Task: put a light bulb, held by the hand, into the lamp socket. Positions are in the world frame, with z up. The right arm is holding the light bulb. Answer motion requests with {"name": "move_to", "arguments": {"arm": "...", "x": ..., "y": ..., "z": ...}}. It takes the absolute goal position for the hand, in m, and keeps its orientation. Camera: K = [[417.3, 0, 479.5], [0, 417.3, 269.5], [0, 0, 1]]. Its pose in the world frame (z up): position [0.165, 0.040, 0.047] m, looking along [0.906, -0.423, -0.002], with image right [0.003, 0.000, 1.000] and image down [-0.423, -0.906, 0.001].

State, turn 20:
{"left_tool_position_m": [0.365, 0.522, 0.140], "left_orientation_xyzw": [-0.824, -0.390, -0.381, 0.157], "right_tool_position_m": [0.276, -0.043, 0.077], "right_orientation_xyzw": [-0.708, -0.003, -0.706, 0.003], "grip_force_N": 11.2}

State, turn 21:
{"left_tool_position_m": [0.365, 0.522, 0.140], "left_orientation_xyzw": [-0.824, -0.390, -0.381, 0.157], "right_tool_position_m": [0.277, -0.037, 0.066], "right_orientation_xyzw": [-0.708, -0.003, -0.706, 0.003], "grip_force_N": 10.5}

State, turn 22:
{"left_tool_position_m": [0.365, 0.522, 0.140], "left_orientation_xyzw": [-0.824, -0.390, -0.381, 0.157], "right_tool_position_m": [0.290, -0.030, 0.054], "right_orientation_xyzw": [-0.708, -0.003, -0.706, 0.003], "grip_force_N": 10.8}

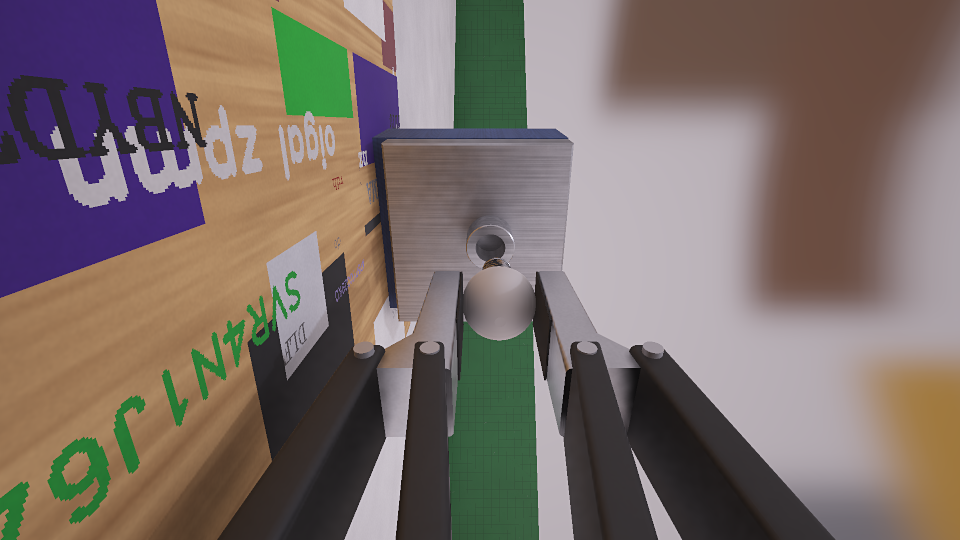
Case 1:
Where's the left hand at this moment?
[0.365, 0.522, 0.140]

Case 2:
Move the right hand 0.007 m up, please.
{"name": "move_to", "arguments": {"arm": "right", "x": 0.290, "y": -0.030, "z": 0.061}}
